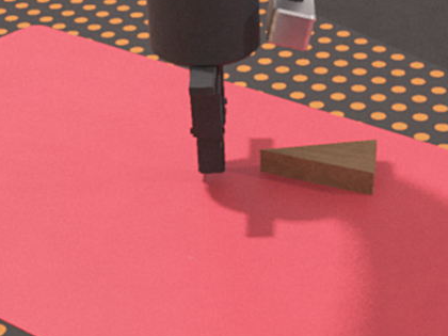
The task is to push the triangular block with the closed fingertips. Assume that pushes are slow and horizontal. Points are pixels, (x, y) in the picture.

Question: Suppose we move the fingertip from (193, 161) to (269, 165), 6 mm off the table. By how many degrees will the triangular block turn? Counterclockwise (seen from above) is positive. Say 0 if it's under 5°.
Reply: 0
